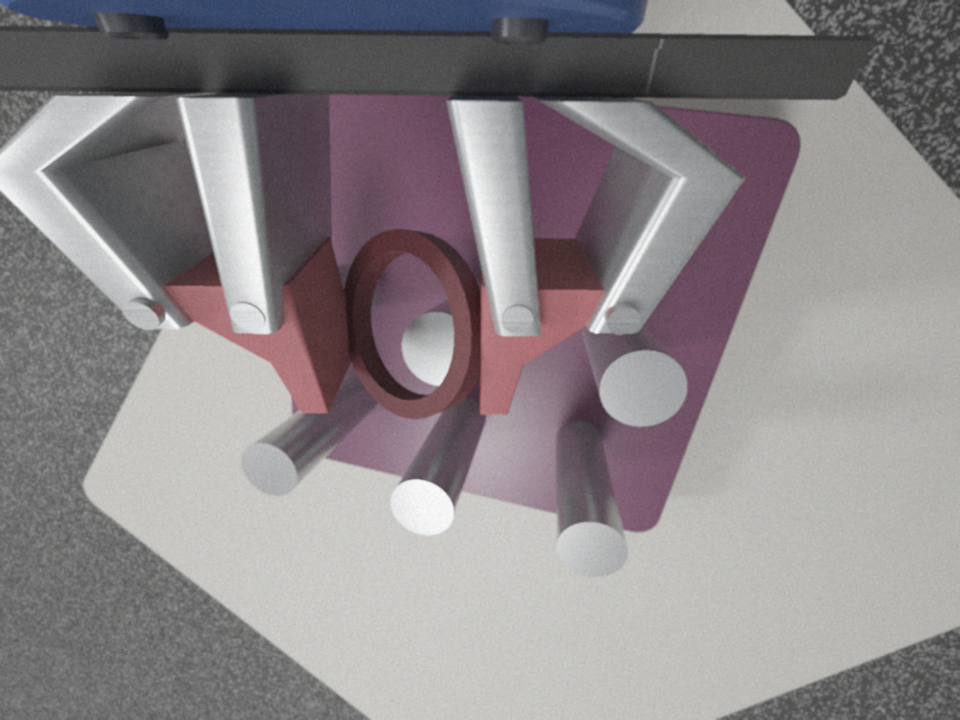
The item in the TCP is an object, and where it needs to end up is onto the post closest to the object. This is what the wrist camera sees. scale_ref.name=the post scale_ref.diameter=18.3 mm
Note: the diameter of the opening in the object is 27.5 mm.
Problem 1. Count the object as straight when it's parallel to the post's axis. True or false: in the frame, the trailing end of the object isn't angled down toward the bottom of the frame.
True
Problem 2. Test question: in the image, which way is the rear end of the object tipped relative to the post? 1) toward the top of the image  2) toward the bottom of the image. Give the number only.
1
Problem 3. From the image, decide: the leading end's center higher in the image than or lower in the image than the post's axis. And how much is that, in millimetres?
10 mm higher
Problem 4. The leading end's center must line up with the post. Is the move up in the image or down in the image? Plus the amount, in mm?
10 mm down
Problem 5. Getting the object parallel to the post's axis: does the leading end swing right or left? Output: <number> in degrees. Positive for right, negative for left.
-27
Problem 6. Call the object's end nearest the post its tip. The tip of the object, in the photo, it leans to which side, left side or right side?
right
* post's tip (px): (438,350)
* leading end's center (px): (415,325)
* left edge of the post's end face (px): (402,348)
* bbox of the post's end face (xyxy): [402, 312, 476, 385]
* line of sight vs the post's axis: 24°
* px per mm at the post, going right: 4.0
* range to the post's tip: 9.1 cm
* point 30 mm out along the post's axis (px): (387,403)
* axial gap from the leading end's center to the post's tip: 15 mm
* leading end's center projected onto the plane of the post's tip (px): (437,310)
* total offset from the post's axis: 10 mm
